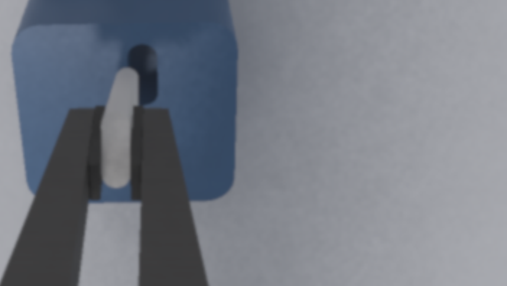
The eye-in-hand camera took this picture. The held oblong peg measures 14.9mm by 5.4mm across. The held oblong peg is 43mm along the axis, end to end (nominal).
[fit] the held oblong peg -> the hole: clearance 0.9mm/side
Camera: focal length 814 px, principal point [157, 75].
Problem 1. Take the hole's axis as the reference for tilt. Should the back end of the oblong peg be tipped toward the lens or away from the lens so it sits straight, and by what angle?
Away from the lens, 16°

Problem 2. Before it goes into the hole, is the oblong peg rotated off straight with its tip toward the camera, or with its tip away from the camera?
It's rotated with its tip away from the camera.

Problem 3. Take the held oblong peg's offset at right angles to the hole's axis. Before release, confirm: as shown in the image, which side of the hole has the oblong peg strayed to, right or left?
Left

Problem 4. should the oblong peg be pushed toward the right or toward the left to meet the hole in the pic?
toward the right

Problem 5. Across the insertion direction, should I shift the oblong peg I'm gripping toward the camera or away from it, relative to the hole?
I should shift it toward the camera.

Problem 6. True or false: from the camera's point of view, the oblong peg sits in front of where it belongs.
False

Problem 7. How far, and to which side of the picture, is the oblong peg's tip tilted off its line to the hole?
2° to the right

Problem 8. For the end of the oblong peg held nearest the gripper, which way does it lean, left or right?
left
